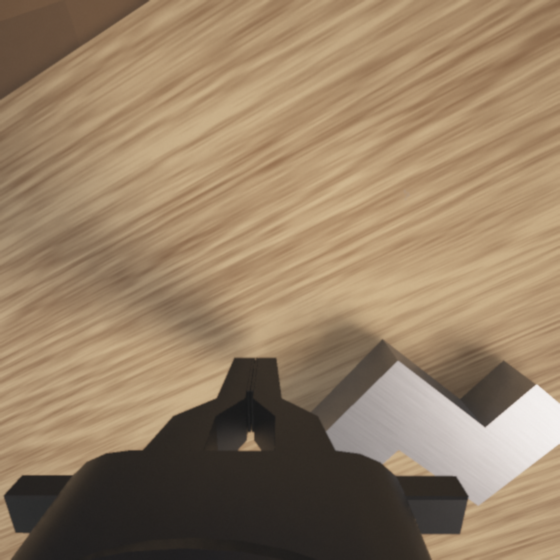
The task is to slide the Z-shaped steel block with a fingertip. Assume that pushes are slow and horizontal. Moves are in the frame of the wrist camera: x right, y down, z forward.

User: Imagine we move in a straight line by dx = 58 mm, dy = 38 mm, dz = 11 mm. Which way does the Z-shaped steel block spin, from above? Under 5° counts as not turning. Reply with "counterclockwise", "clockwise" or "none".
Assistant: counterclockwise

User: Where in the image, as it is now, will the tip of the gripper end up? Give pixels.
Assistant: (391, 454)

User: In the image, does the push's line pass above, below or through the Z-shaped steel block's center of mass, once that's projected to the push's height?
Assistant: Below it

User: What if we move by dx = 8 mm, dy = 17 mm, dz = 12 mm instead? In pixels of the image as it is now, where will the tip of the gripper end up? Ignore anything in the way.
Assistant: (275, 406)

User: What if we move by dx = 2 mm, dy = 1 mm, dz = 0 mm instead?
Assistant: (261, 377)

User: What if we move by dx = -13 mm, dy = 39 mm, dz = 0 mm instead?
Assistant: (223, 472)

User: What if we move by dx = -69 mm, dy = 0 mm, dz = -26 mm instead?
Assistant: (31, 402)

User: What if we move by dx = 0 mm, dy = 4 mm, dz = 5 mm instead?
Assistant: (256, 381)
